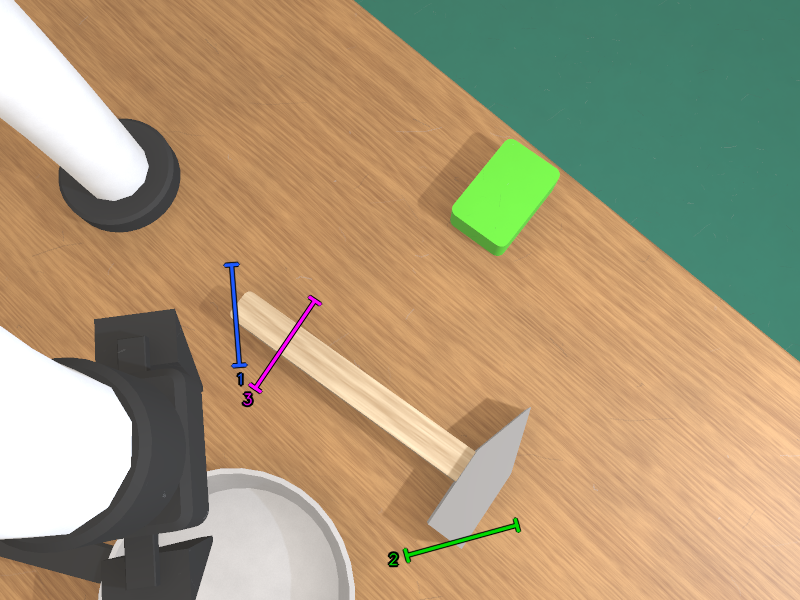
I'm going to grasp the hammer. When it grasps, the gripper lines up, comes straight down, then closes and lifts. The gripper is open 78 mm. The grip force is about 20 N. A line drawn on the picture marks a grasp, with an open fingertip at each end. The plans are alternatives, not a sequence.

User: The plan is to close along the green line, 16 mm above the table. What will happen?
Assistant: It slips out as the fingers close.

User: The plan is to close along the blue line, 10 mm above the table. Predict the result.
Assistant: It slips out as the fingers close.
